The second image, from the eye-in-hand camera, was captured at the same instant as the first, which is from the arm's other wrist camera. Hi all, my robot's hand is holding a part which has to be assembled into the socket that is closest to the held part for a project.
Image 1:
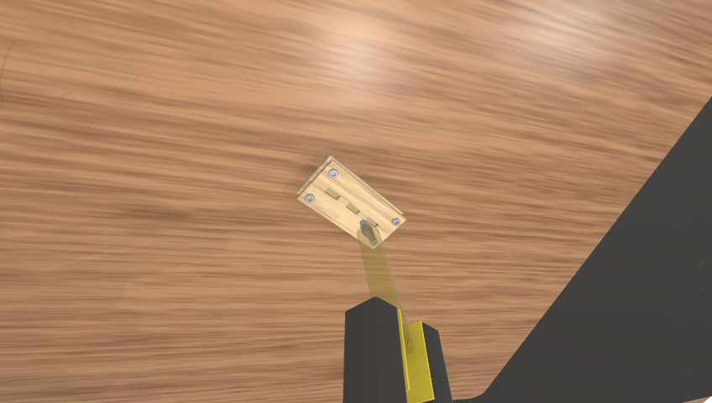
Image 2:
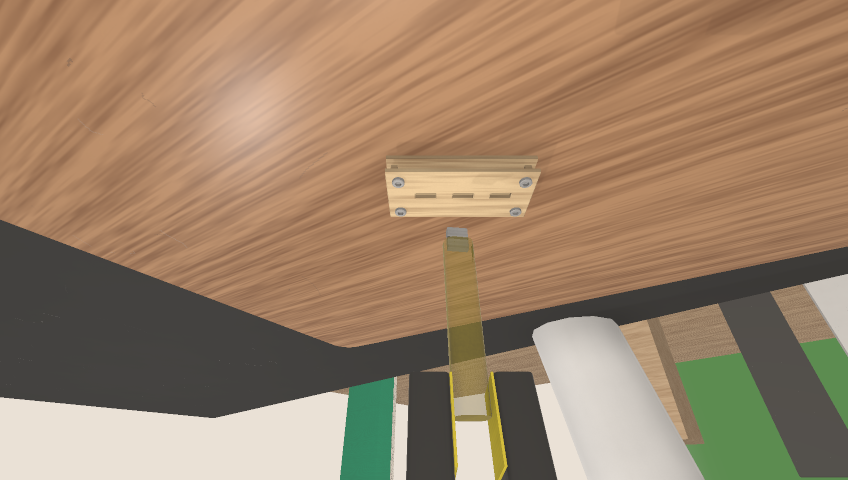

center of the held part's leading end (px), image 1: (365, 224)
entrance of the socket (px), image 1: (353, 209)
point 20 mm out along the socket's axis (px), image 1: (359, 228)
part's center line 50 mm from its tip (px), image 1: (383, 291)
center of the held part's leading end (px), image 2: (456, 229)
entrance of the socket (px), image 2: (463, 196)
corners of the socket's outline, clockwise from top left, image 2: (453, 193), (473, 193), (473, 198), (452, 198)
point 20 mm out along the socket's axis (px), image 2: (465, 231)
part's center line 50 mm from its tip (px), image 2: (465, 336)
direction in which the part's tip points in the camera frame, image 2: [-0.01, -0.81, 0.59]
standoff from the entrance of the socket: 16.8 mm
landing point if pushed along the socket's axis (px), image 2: (454, 200)
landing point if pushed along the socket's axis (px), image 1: (360, 209)

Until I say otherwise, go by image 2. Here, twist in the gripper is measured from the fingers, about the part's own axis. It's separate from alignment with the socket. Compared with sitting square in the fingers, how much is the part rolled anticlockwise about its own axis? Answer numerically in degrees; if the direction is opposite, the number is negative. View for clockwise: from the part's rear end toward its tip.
-7.7

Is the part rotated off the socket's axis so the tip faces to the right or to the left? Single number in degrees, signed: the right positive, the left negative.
-1.0

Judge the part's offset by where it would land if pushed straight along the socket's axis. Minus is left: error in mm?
-4.0 mm

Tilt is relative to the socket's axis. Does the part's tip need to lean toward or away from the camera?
It needs to lean toward the camera.

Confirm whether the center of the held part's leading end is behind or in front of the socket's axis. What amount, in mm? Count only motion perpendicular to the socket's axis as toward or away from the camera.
behind, 2.4 mm

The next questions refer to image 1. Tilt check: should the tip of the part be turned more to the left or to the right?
left

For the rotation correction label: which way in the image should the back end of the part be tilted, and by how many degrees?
Right, 3.3°

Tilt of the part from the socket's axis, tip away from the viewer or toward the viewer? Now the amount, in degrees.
toward, 1.2°
